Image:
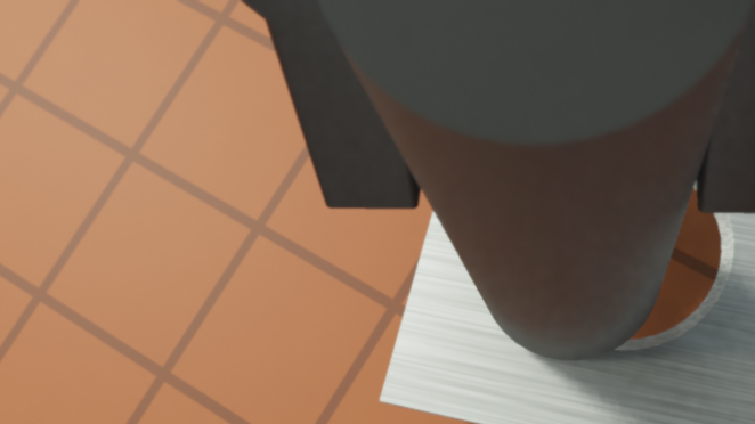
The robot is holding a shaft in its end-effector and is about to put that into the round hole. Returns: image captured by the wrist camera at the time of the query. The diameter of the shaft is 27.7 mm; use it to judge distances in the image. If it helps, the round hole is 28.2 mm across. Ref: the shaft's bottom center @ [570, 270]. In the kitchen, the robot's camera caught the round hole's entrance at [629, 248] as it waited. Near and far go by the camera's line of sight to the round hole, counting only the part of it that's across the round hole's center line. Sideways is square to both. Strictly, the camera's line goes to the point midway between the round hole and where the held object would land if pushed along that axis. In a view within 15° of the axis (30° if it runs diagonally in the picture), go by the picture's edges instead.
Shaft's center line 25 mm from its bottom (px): [567, 237]
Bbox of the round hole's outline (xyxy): [540, 163, 720, 337]
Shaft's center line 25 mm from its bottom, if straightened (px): [532, 215]

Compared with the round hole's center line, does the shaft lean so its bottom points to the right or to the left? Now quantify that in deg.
6 degrees left

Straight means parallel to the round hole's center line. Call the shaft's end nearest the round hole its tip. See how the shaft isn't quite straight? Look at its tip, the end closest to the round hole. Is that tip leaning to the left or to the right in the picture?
Left

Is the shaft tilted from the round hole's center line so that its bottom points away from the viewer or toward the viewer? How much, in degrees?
12 degrees away

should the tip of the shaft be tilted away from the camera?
no

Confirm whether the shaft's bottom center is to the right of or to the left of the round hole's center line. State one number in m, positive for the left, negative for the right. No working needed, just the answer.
0.0093

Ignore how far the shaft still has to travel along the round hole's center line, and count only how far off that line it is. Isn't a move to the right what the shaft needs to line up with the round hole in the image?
Yes
